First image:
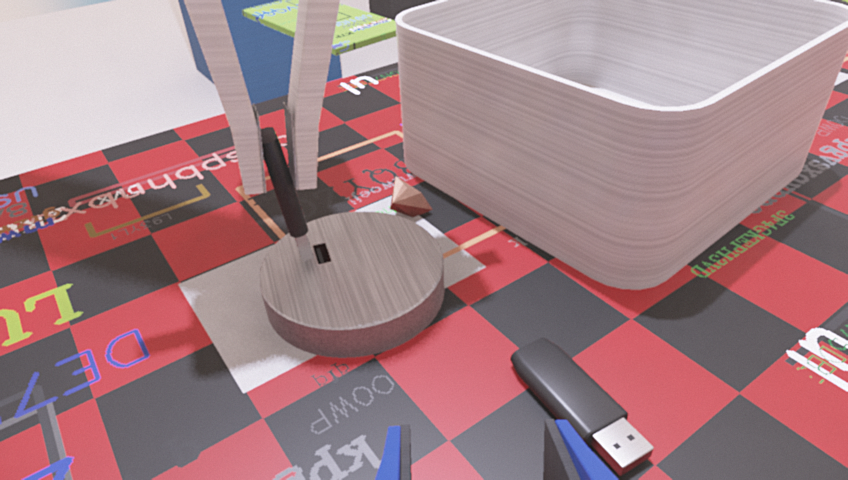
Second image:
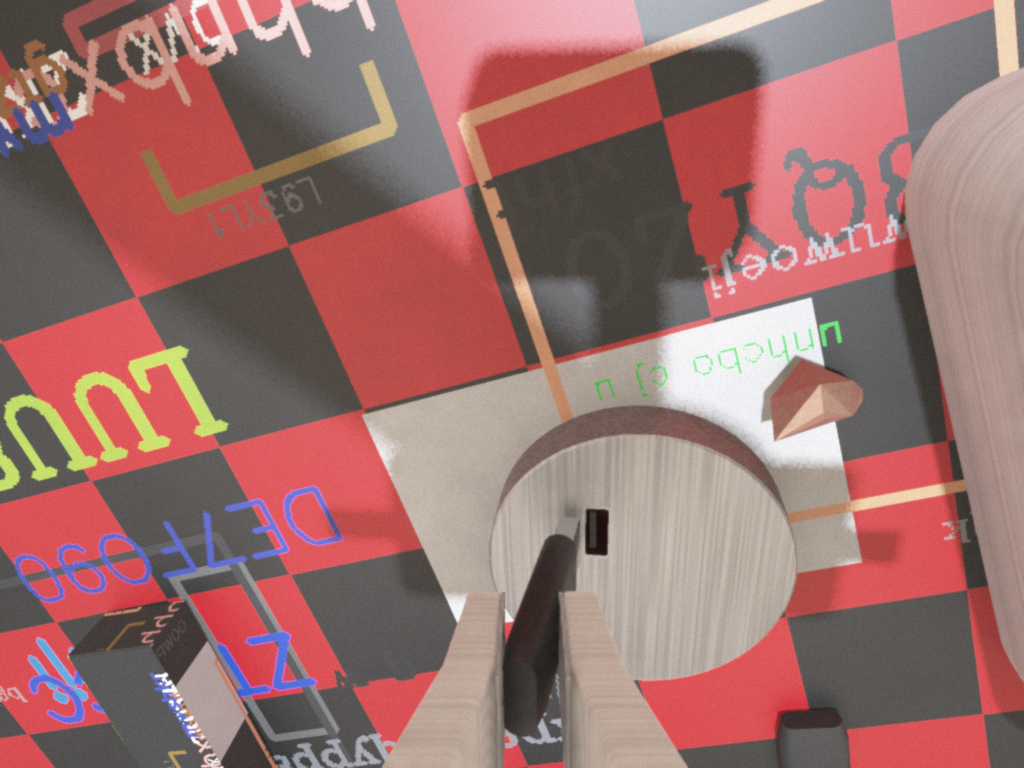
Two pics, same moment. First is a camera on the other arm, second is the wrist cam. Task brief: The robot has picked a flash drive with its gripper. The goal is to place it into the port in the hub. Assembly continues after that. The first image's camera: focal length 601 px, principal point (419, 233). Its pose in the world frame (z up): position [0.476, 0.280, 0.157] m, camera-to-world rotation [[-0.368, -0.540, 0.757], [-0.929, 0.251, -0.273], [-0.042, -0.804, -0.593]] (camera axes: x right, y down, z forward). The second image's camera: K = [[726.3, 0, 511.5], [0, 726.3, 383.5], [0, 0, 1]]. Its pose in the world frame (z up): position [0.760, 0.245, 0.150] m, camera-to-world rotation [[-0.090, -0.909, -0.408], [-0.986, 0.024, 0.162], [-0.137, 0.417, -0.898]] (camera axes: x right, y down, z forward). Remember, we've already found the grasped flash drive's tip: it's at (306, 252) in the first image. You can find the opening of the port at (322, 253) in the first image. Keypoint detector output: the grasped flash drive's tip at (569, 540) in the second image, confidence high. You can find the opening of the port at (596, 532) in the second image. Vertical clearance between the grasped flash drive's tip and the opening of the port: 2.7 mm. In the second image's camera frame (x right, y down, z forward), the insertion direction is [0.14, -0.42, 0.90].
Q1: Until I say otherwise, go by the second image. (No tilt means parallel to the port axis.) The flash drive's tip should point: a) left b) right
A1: a

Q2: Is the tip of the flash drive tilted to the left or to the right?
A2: The tip is tilted to the right.

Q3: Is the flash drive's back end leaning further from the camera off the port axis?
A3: no

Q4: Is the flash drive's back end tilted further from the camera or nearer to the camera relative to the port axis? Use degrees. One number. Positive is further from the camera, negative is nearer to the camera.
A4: -5

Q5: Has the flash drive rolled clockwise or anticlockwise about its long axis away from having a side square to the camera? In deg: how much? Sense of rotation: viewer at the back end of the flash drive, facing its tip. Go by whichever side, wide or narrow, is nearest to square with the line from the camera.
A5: 15° anticlockwise

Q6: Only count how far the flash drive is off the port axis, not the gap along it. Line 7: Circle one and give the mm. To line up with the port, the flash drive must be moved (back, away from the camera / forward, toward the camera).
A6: Forward, toward the camera, 0.9 mm

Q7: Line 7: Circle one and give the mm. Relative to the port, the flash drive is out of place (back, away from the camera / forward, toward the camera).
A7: Back, away from the camera, 0.9 mm
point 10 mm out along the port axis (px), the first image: (318, 232)
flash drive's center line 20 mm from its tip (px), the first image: (291, 207)
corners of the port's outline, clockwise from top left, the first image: (312, 245), (325, 242), (332, 261), (318, 264)
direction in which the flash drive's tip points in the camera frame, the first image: [0.17, 0.82, 0.54]
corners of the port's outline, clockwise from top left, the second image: (585, 508), (609, 509), (607, 556), (584, 554)
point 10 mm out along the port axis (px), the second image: (595, 560)
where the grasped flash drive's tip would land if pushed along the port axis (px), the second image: (570, 533)
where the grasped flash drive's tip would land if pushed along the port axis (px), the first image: (307, 257)
